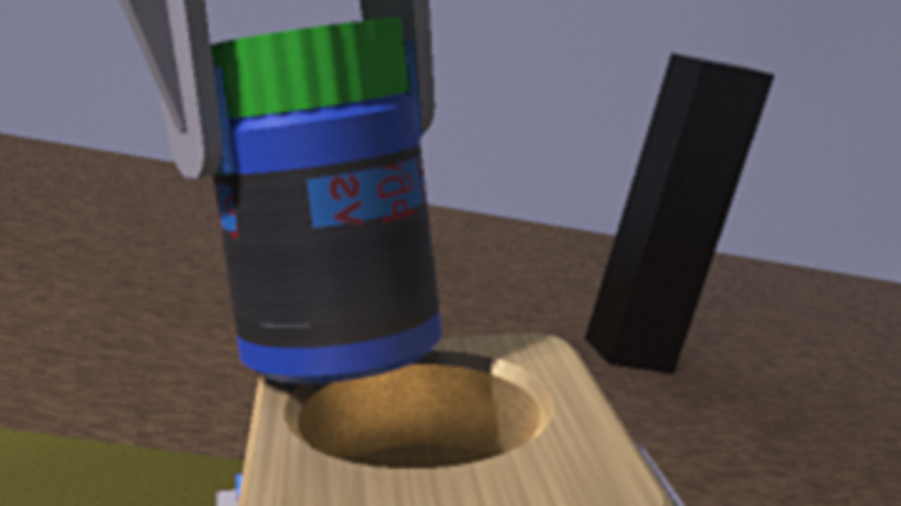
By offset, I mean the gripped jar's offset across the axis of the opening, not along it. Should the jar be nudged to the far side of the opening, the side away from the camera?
No

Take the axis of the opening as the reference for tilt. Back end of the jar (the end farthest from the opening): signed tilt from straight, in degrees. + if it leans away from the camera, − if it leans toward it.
6°

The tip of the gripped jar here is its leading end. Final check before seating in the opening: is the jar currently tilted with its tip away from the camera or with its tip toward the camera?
It is tilted with its tip 6° toward the camera.

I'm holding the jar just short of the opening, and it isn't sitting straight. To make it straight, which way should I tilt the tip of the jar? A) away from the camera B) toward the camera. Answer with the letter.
A

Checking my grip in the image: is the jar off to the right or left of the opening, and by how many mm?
Left, 11.8 mm

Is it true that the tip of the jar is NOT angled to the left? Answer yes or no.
yes
